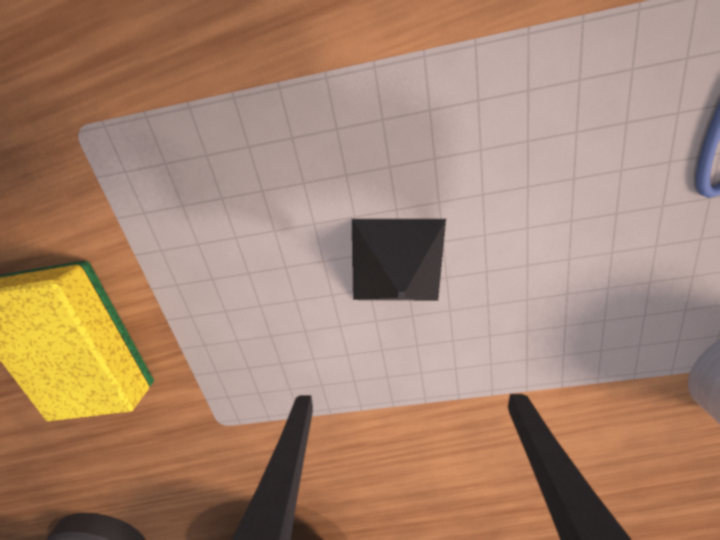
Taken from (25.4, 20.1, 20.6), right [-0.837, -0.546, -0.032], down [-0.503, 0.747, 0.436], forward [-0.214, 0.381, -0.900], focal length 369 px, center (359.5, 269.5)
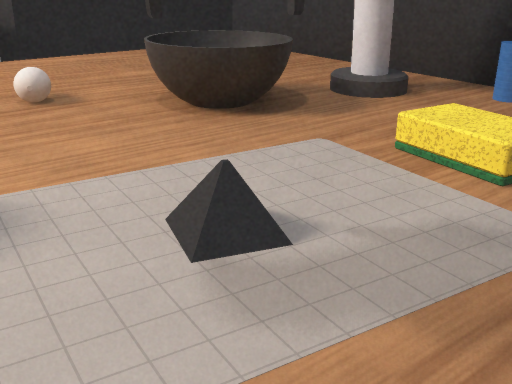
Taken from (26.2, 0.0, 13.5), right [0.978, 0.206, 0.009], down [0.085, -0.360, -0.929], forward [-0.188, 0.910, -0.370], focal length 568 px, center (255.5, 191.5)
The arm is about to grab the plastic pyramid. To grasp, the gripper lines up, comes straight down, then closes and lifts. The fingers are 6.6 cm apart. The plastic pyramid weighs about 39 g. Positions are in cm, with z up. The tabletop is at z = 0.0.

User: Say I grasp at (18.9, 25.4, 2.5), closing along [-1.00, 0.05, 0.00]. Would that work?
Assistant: No.
